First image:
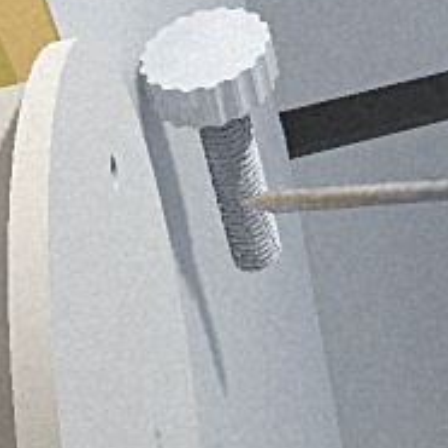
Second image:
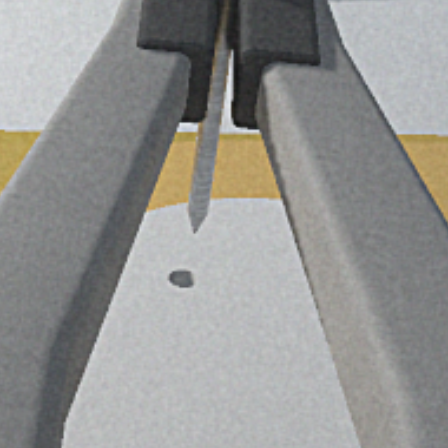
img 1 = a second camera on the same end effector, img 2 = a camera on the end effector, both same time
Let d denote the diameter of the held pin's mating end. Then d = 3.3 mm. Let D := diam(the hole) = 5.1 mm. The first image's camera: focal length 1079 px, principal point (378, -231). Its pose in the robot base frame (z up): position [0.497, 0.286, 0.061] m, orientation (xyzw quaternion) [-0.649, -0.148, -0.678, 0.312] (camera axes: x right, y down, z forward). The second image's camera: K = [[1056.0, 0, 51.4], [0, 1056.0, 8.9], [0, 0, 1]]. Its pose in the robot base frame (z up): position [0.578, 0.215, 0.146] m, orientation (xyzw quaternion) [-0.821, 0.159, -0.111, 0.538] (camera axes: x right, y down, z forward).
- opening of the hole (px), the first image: (114, 172)
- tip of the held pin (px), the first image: (239, 204)
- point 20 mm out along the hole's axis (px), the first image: (246, 139)
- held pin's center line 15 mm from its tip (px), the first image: (345, 195)
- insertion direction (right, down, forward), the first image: [-0.97, 0.20, -0.11]
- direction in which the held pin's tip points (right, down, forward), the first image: [-0.99, 0.10, 0.06]
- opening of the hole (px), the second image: (182, 278)
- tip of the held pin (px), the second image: (194, 232)
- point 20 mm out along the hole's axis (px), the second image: (190, 181)
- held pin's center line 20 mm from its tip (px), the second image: (207, 138)
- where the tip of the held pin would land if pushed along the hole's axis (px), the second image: (187, 322)
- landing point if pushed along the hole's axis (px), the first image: (112, 236)
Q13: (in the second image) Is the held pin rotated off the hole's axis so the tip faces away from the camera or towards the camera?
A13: away
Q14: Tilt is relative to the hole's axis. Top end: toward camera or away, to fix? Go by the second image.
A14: away
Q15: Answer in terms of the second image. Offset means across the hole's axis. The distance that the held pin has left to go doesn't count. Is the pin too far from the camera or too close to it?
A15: Too close to the camera, by 12 mm.
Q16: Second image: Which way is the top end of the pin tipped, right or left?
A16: It's tipped right.
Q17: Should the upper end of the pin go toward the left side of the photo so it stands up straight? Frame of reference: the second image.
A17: Yes
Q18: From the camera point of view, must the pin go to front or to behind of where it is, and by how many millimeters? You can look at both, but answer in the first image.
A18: To behind, 8 mm
